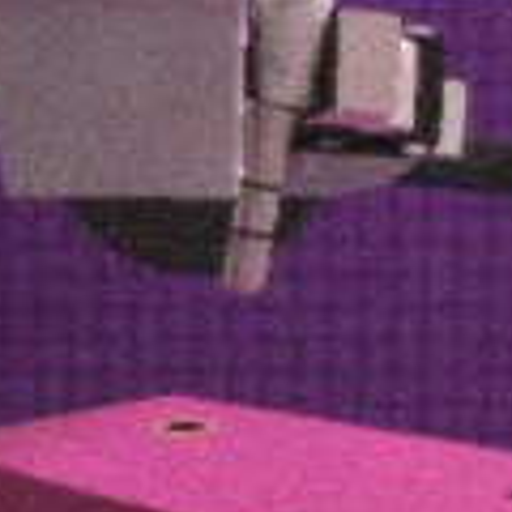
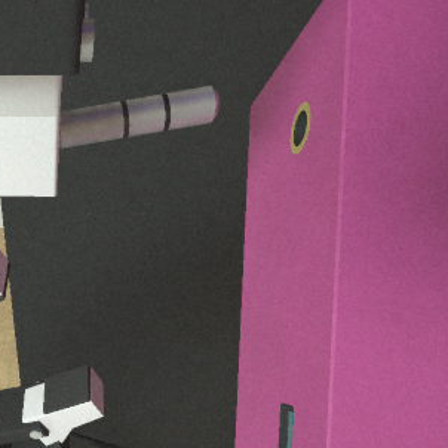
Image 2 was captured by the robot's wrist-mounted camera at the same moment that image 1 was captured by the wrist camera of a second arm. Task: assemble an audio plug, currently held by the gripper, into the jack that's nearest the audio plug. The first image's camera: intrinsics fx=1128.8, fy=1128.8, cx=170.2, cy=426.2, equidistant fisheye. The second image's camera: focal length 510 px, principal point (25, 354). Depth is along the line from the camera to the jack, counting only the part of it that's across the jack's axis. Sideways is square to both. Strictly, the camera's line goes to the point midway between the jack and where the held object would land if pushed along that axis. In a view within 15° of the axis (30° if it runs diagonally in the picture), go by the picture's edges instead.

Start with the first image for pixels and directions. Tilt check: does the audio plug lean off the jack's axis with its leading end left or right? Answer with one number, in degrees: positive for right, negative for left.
-10
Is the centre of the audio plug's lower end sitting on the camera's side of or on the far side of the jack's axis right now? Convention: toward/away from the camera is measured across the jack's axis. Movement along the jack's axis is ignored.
Far side
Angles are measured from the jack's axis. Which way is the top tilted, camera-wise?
Toward the camera.
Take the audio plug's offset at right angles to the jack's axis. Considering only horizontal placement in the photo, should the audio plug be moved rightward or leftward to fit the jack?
It should be moved leftward.
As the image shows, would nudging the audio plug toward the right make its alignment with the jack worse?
Yes
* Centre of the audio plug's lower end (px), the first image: (241, 291)
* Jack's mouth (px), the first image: (184, 426)
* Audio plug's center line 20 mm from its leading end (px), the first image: (263, 166)
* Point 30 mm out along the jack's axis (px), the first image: (182, 228)
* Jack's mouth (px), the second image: (300, 128)
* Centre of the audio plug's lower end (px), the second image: (214, 103)
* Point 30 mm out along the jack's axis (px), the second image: (150, 130)
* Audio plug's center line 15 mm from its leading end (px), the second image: (133, 117)
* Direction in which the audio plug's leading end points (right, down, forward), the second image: [0.99, -0.15, -0.06]
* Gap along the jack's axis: 19.9 mm
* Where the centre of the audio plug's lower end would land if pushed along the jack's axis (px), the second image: (328, 101)
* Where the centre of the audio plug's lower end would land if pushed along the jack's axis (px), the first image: (241, 415)
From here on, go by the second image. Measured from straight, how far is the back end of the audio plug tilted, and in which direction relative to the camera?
8°, toward the camera
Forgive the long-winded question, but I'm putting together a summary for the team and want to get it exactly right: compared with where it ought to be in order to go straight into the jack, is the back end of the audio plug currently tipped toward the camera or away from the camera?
Toward
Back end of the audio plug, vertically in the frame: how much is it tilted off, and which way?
8°, down
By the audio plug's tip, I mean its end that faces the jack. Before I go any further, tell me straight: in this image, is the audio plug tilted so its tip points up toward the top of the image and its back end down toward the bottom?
Yes
